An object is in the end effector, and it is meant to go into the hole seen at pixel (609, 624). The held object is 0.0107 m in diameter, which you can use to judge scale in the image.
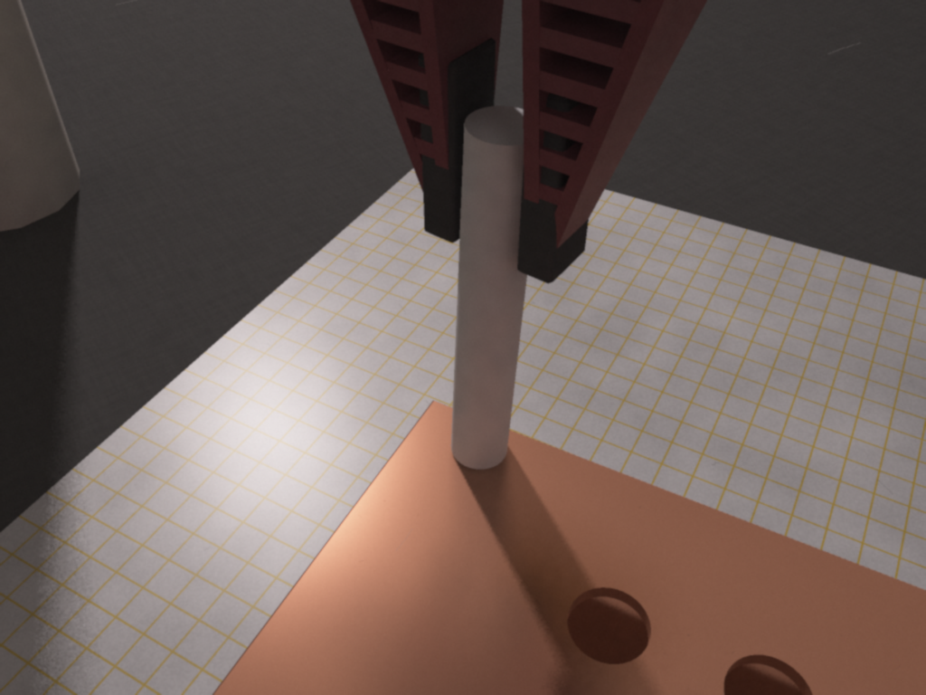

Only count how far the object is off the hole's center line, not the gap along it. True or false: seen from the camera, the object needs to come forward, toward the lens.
True
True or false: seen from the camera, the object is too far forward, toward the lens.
False
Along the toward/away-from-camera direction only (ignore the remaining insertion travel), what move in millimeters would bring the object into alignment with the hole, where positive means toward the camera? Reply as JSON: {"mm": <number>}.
{"mm": 32.6}
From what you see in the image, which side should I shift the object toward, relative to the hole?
The right
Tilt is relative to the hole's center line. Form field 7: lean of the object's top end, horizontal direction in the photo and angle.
Right, 2°
